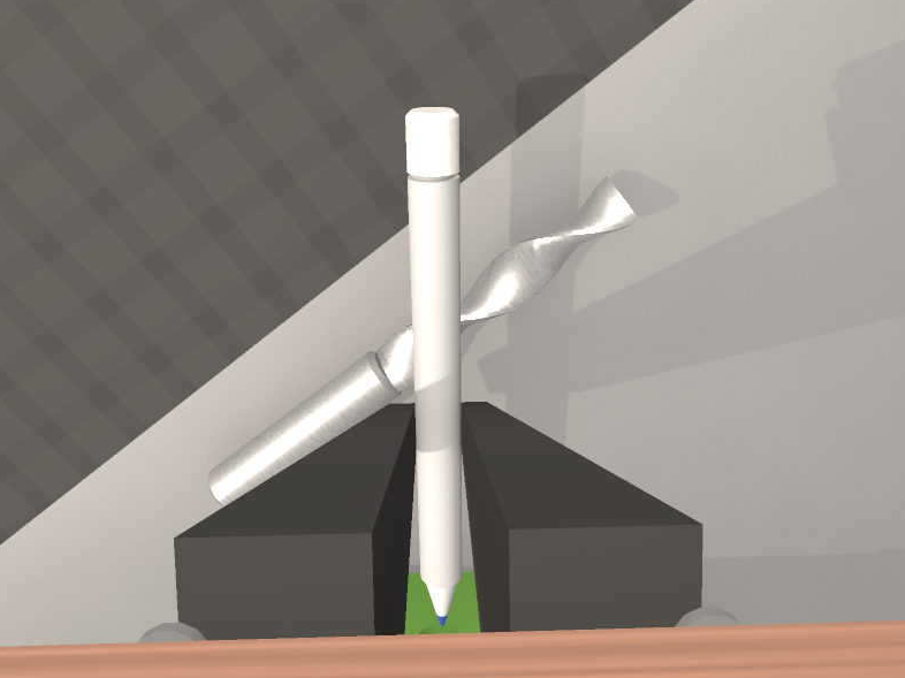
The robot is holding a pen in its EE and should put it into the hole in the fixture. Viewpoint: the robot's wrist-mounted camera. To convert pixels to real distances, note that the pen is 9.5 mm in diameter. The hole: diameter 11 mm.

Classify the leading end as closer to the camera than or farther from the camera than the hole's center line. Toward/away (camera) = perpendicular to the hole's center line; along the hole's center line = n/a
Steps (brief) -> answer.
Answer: Leading end at [442, 624], hole at [439, 641]
Gap along the axis ≈ 1.3 mm
Pushed straight in, it lands at [442, 628]
Its miss has a component of 13.0 px farther from the camera
Scale that way ≈ 3.18 px/mm
Offset = 13.0 / 3.18 = 4.1 mm
Final answer: Farther
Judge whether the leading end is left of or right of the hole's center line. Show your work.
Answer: Leading end at [442, 624], hole at [439, 641]
Gap along the axis ≈ 1.3 mm
Pushed straight in, it lands at [442, 628]
Its miss has a component of 3.3 px right
Scale that way ≈ 4.27 px/mm
Offset = 3.3 / 4.27 = 0.8 mm
Final answer: Right
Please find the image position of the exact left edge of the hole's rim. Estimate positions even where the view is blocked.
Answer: [415, 642]
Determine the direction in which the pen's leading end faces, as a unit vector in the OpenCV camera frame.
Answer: [0.01, 0.91, 0.41]
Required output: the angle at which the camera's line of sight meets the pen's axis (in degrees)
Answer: 46°
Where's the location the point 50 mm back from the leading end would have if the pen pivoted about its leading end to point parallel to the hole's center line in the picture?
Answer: [438, 441]
